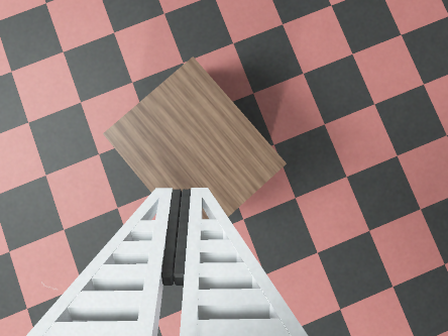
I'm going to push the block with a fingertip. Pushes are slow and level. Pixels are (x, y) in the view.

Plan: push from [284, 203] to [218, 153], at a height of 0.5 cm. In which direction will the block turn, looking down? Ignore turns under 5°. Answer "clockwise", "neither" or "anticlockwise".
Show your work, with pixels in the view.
In the view, it goes mostly left.
The center of mass is at [197, 142]. Projected to the push's height, it's at [200, 139].
The push's line passes through the center of mass.
Pushing left, through the center of mass, slides it with almost no turn.
Answer: neither
